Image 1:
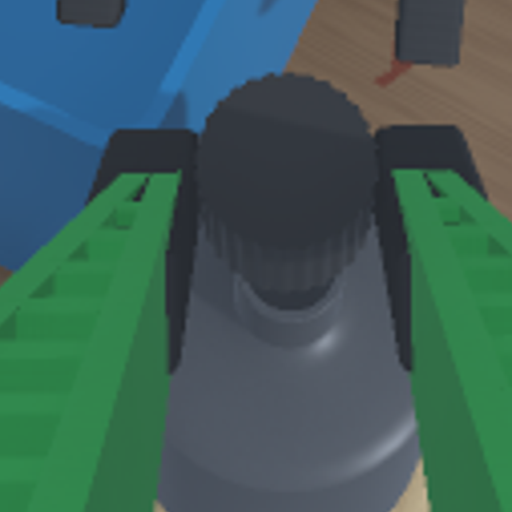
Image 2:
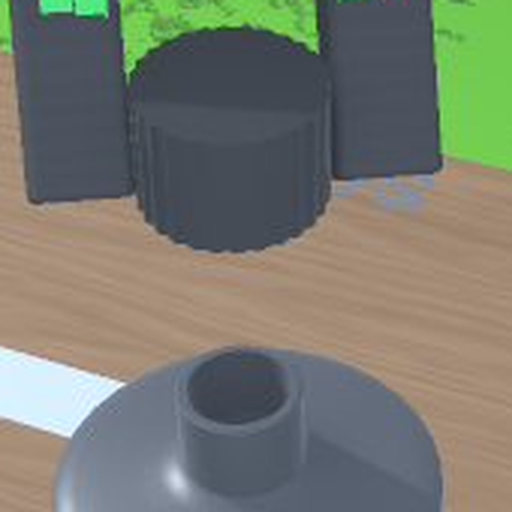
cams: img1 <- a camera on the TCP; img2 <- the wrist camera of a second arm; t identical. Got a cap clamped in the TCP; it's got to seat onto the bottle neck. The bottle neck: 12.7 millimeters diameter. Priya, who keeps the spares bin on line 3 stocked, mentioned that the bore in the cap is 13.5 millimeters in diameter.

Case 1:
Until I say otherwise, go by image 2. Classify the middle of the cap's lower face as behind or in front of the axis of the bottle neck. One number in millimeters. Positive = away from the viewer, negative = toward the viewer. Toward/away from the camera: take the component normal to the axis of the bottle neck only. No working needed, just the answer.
1.9
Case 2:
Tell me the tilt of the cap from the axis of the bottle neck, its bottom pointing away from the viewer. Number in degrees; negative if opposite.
0
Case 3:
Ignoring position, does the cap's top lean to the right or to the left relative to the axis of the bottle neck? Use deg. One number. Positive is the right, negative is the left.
2
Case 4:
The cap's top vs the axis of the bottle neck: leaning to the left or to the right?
right
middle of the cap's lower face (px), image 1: (286, 203)
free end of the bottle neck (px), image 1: (290, 263)
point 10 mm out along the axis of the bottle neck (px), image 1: (293, 231)
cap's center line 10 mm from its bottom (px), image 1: (286, 165)
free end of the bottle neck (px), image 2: (238, 387)
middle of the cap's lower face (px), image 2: (233, 190)
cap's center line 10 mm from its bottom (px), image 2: (230, 99)
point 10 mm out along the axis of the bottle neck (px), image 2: (231, 312)
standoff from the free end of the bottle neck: 23.1 mm
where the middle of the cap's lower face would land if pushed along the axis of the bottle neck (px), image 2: (248, 372)
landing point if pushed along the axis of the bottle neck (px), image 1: (280, 280)
